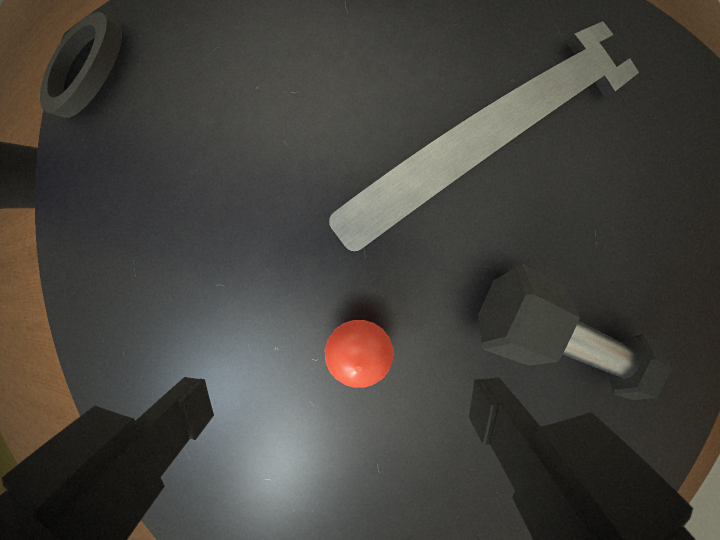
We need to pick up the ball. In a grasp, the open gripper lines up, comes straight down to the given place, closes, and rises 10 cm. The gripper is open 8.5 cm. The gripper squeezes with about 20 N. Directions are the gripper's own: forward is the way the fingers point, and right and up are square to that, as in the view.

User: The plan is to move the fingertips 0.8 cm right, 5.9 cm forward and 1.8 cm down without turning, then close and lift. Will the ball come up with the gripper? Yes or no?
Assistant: No
